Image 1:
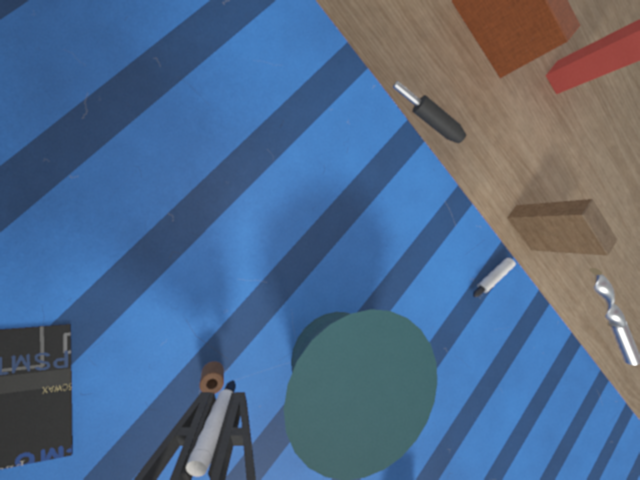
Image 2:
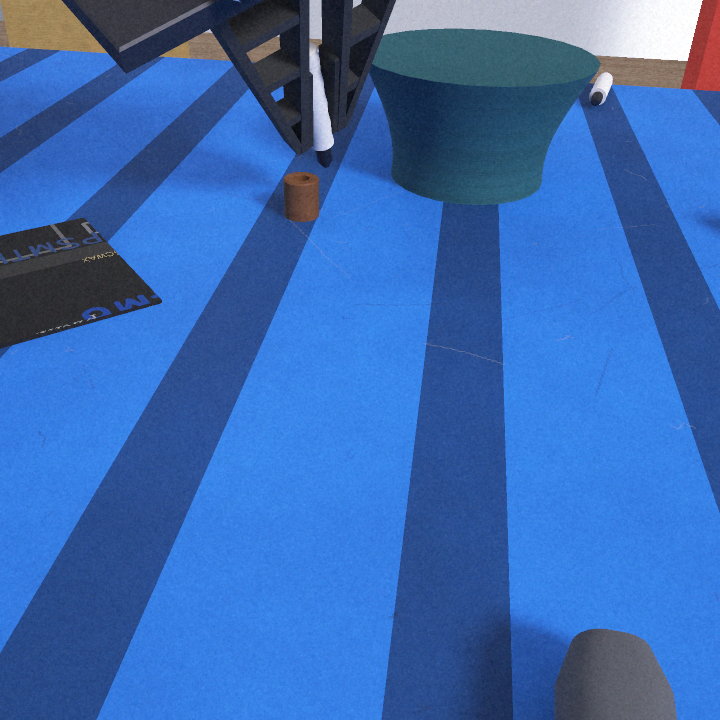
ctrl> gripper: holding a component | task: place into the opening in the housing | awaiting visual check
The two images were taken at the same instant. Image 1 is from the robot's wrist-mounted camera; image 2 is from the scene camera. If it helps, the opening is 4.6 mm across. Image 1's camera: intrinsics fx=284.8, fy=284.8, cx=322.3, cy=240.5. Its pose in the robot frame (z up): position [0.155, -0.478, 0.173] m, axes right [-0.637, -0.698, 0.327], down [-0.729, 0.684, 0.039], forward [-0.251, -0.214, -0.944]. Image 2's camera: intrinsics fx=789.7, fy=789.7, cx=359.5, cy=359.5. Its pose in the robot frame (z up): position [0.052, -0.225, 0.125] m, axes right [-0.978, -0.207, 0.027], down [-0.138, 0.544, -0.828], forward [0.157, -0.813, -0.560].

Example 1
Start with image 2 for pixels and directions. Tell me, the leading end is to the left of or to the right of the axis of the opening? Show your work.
Leading end at (326, 165), opening at (301, 177)
Gap along the axis ≈ 1.9 mm
Pushed straight in, it lands at (326, 171)
Its miss has a component of 25.0 px right
Scale that way ≈ 3.55 px/mm
Offset = 25.0 / 3.55 = 7.0 mm
Answer: Right
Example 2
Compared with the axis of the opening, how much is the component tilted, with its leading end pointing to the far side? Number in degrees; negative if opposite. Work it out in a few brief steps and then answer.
If it were straight, the component would be seen about 70° from end-on
It's seen about 49° from end-on
Its tail end leans 70 - 49 = 21° to the near side, so its leading end points to the far side
Answer: 21
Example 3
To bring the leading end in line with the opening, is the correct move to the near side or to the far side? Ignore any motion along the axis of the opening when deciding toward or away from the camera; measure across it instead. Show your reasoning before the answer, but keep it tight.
Image 2: leading end at (326, 165), opening at (301, 177)
Image 1: leading end at (232, 382), opening at (211, 384)
Let g be the gap along the axis, d the offset away from image 2's camera, and s the offset to the right in image 2
s ≈ 7.0 mm
In image 2 it looks 3.5 mm out along the axis: 0.93 g + 0.36 d - 0.01 s = 3.5
In image 1 it looks 0.0 mm out along the axis: 0.46 g - 0.79 d + 0.41 s = 0.0
Solving: g = 2.0 mm, d = 4.8 mm
Answer: Near side
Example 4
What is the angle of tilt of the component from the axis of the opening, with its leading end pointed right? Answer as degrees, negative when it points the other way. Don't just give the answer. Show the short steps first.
Leading end at (326, 165)
20 mm back along its center line: (314, 106)
If it were straight, that would be at (326, 93)
The difference has a component of 11.7 px left
At about 3.77 px/mm, that's 11.7 / 3.77 = 3.1 mm
Its tail end leans asin(3.1 / 20) = 9° that way, so its leading end points right
Answer: 9
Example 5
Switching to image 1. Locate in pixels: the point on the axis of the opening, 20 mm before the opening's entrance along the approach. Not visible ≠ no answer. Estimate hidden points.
(209, 412)
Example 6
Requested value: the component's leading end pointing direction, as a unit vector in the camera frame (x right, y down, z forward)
[0.00, -0.25, 0.97]
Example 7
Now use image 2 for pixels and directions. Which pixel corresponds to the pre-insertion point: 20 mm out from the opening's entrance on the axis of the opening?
(300, 105)
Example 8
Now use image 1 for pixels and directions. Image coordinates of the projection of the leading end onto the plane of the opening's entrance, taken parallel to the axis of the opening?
(232, 379)
